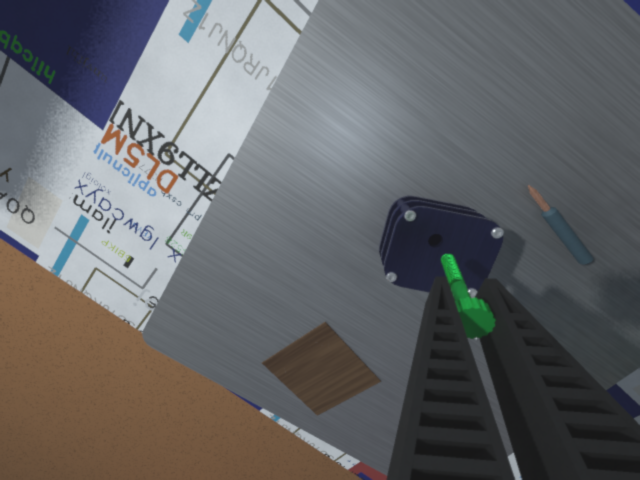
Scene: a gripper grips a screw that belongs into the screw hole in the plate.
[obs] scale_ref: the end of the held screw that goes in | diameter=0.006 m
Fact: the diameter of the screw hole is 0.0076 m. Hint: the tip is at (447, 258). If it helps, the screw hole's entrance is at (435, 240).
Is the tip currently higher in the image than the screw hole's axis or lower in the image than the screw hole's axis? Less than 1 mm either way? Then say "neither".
Lower
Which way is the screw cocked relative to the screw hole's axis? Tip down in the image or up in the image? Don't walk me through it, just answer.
Up
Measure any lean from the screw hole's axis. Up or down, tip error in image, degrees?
Up 8°
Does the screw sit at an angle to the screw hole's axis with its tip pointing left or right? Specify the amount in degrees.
5° right
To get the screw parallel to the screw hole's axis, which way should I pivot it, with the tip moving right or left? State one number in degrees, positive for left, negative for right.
5
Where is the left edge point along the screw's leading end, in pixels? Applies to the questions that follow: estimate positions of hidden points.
(441, 258)
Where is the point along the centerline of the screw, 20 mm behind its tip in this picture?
(457, 285)
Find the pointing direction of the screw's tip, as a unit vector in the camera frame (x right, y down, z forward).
[0.17, -0.48, 0.86]
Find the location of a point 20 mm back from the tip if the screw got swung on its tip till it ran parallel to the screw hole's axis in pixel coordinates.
(463, 279)
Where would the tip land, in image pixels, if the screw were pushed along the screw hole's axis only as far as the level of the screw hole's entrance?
(435, 243)
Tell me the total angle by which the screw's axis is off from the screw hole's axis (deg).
10
